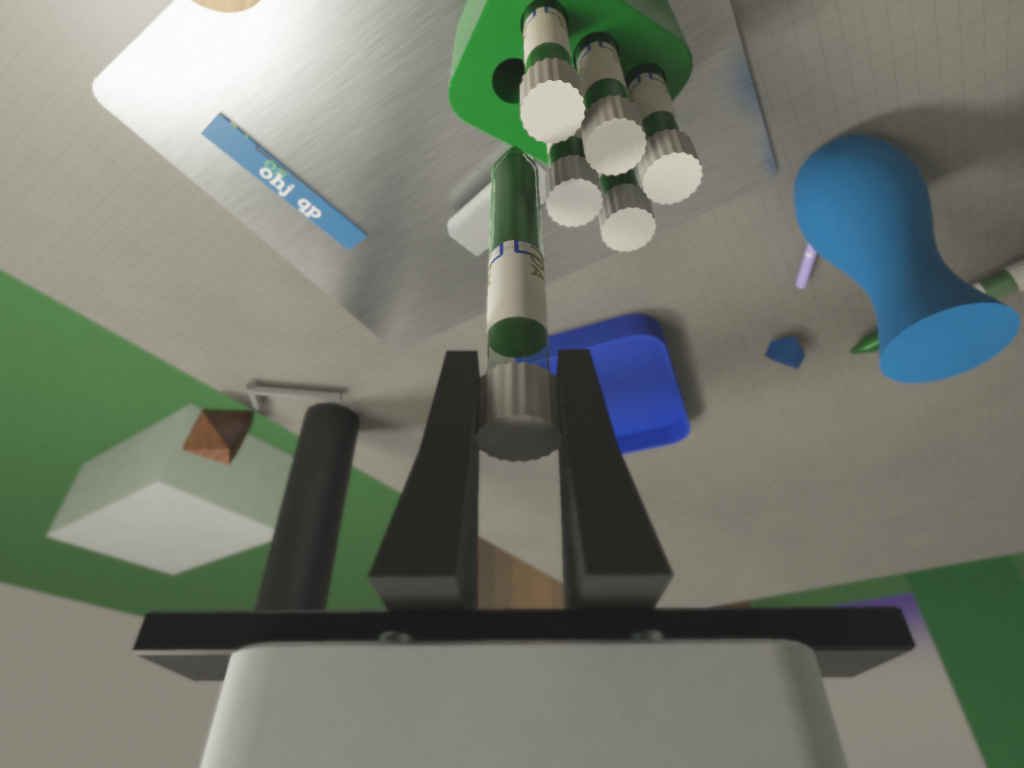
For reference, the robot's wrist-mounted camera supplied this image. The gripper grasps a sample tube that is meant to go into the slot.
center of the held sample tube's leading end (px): [514, 151]
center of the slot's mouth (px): [514, 81]
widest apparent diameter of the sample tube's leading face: 11 px
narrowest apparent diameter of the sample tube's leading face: 10 px
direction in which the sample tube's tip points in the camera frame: [0.00, -0.79, 0.61]
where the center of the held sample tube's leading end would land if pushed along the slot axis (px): [513, 84]
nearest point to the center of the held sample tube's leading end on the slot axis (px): [514, 148]
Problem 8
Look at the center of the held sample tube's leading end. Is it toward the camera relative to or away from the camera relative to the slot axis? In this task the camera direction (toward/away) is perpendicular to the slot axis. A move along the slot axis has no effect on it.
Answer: away
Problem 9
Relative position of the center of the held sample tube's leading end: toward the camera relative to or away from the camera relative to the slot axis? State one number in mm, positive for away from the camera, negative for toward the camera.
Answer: 1
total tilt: 0 degrees
